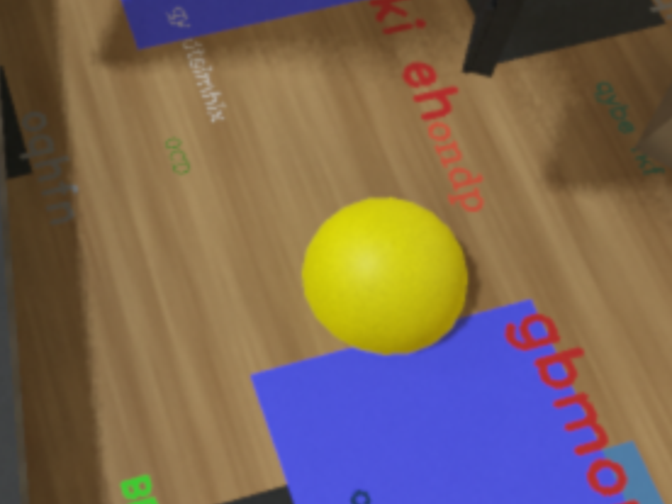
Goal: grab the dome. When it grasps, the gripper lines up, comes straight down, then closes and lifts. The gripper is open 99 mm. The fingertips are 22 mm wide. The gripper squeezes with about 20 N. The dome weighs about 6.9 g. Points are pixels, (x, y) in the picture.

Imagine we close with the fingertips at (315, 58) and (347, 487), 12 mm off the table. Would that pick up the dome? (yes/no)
no
